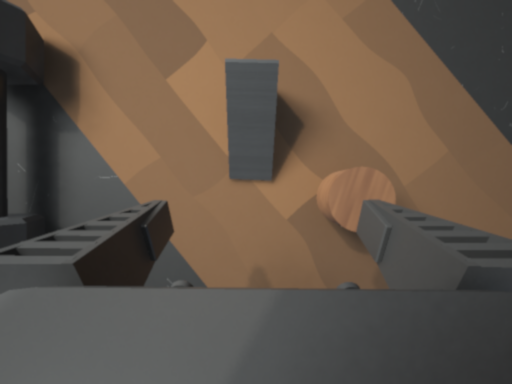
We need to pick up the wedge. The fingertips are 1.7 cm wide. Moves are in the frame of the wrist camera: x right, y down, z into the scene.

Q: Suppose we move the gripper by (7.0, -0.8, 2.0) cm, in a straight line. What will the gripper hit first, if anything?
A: Nothing

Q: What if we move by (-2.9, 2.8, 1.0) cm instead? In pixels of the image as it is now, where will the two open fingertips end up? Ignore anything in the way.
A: (119, 270) and (288, 272)

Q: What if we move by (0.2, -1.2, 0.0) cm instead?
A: (175, 189) and (363, 188)

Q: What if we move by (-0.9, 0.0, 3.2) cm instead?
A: (177, 210) and (318, 210)
